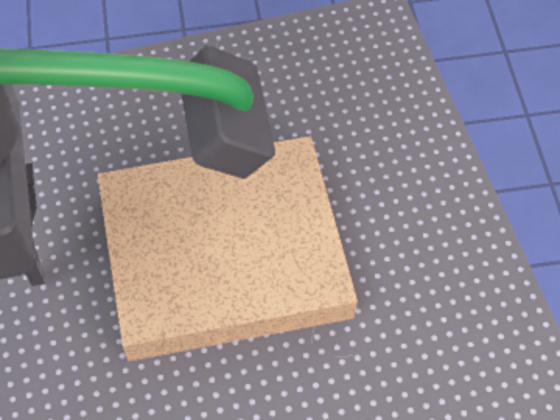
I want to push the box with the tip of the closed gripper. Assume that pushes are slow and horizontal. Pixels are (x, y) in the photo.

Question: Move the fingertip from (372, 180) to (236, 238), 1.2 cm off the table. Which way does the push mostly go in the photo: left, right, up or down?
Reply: left

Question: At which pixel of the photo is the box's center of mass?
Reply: (223, 244)

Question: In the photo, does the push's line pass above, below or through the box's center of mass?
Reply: Through it

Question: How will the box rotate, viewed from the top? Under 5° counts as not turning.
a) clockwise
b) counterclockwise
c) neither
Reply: c
